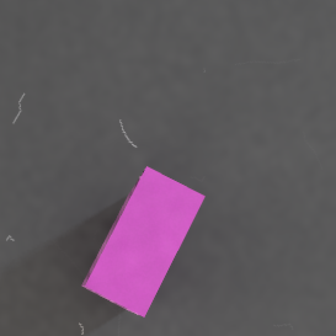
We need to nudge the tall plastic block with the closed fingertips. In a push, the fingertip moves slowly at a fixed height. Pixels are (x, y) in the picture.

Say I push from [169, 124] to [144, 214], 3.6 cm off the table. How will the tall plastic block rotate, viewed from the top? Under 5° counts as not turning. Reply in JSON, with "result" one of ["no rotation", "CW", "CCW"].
{"result": "no rotation"}
